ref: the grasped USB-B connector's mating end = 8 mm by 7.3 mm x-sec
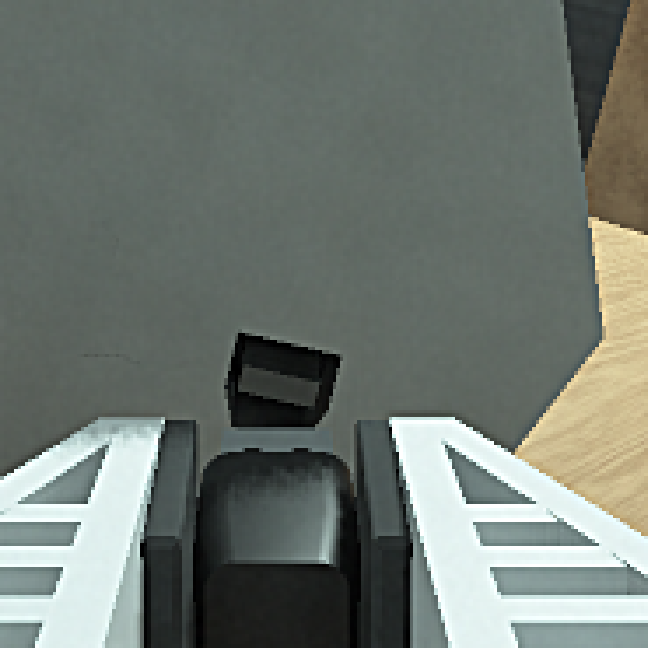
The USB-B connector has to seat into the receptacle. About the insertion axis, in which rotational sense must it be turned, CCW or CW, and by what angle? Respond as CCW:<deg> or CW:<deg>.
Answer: CW:13
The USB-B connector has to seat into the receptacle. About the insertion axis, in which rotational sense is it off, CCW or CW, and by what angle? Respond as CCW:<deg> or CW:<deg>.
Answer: CCW:13
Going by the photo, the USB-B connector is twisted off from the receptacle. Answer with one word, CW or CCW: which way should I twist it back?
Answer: CW
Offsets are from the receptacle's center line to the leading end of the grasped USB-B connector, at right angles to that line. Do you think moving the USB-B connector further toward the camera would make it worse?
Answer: No
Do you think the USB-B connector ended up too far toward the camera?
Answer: No
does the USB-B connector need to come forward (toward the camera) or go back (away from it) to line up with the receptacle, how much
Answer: forward, 2.6 mm
